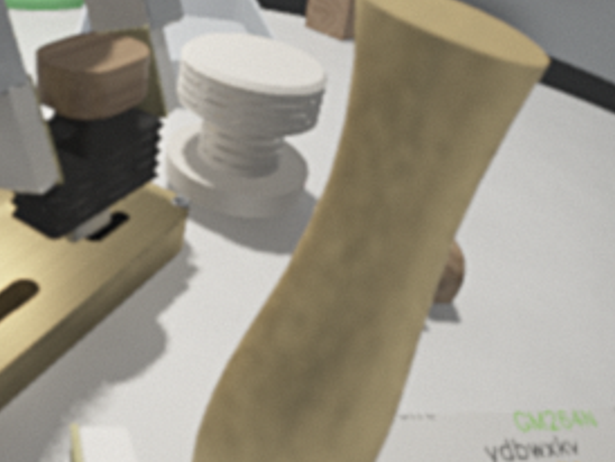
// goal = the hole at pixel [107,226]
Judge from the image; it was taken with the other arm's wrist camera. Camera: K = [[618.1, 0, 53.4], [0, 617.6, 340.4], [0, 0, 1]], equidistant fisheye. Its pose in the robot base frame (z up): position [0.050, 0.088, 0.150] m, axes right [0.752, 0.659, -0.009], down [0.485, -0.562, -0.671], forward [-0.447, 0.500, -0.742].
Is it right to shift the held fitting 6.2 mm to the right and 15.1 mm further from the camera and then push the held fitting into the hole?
No. Turn the held fitting 3.1° anticlockwise, as seen from its back end. Then make that move, and push it straight in.

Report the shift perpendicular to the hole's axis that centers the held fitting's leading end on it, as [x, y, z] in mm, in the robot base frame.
[-4.0, 15.8, 0.0]

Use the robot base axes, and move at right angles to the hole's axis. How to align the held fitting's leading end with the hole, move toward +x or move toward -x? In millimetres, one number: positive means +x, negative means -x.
-4.0

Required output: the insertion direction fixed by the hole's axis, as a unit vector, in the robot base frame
[0.00, 0.00, -1.00]

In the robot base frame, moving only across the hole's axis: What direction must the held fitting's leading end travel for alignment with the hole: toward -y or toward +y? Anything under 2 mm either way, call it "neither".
+y

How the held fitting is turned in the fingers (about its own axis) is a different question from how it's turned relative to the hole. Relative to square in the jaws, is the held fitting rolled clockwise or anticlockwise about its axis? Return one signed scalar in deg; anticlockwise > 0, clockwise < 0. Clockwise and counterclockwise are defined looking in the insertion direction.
-3.1

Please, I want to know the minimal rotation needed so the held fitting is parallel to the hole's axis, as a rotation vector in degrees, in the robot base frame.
[0, 0, 0]
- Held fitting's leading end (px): x=87, y=229
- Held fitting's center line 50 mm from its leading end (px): x=92, y=76
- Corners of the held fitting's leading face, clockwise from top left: x=62, y=238, x=100, y=214, x=111, y=220, x=73, y=244
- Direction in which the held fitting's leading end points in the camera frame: [0.01, 0.67, 0.74]
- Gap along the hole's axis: 10.0 mm
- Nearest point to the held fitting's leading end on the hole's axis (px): x=108, y=201
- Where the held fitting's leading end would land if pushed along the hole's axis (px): x=86, y=254
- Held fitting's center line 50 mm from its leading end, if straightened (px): x=92, y=76
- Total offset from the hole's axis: 16.3 mm
